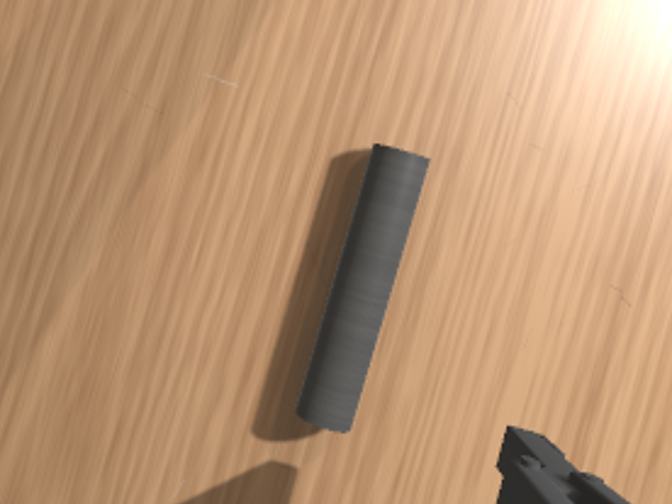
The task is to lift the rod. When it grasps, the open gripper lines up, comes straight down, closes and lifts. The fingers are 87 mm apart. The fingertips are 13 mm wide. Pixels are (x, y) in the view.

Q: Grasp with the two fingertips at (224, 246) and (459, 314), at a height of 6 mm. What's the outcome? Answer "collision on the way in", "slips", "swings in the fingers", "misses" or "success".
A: success
